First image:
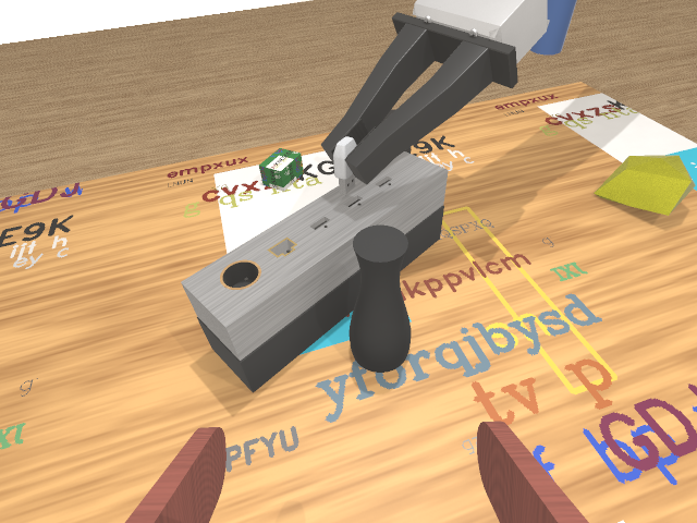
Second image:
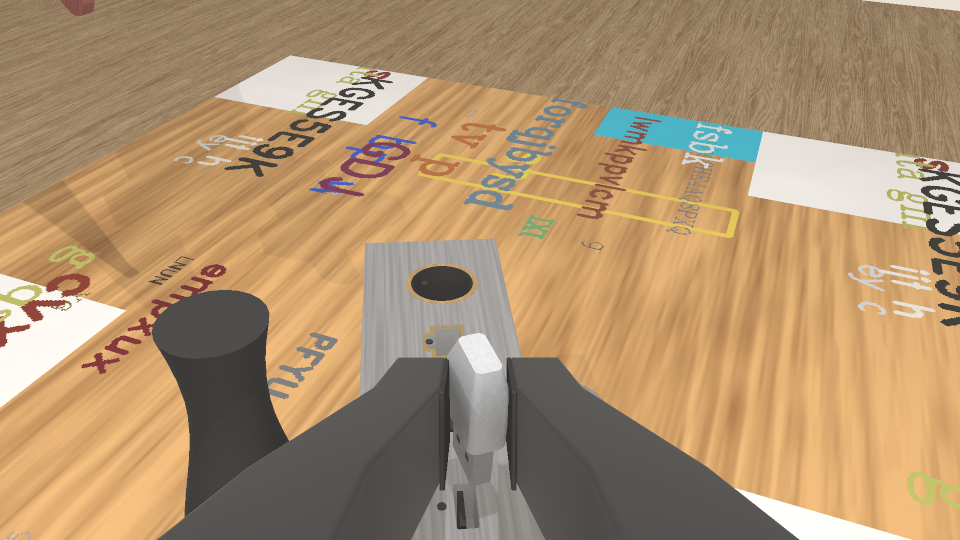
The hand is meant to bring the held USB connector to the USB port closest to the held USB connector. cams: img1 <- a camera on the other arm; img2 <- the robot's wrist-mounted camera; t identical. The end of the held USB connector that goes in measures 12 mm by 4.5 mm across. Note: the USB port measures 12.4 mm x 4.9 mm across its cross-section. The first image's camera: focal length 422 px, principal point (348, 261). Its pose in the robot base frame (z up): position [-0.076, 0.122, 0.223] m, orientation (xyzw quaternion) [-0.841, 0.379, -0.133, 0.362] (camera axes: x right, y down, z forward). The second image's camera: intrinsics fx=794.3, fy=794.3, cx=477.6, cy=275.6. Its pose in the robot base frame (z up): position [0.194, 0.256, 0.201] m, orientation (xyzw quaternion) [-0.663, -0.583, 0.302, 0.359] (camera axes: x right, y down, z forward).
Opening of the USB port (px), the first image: (353, 201)
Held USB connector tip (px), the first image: (347, 190)
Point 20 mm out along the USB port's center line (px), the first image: (351, 174)
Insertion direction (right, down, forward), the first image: [0.05, 0.71, 0.70]
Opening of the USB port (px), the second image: (465, 505)
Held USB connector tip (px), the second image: (471, 463)
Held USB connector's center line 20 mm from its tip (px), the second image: (476, 396)
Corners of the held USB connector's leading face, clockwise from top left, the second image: (452, 445), (471, 440), (491, 482), (470, 487)
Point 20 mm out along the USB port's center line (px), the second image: (466, 439)
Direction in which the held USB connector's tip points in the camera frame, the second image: [-0.06, 0.80, 0.59]
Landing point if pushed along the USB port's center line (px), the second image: (470, 493)
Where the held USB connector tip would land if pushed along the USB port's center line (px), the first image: (348, 202)
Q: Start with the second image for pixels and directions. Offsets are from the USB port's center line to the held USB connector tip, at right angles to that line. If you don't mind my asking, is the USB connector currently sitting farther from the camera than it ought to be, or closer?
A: farther
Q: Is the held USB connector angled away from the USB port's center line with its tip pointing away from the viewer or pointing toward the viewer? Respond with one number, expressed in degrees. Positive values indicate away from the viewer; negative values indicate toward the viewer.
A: 3
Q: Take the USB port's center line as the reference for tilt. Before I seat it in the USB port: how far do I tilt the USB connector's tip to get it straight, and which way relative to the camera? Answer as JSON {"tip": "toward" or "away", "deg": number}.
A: {"tip": "toward", "deg": 3}
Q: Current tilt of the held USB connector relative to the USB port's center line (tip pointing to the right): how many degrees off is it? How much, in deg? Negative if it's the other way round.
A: -2
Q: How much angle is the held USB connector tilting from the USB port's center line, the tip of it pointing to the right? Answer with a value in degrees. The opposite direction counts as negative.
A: -2
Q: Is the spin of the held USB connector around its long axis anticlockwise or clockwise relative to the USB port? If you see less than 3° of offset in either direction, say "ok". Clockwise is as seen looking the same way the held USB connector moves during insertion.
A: Anticlockwise
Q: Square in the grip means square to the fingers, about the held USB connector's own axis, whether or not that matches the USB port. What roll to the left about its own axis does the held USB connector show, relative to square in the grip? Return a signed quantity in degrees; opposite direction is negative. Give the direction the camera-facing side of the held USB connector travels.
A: -21
